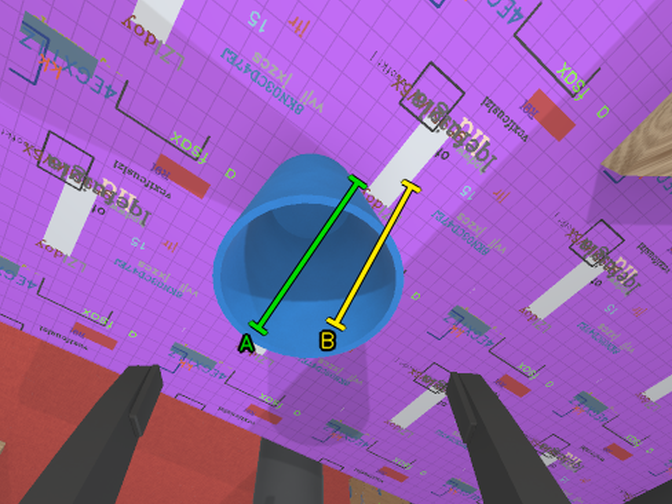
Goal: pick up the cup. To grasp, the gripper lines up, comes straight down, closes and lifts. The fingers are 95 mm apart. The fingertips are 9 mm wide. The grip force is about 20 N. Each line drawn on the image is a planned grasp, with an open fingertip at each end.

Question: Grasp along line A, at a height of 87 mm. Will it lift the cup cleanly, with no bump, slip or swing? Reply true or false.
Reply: true
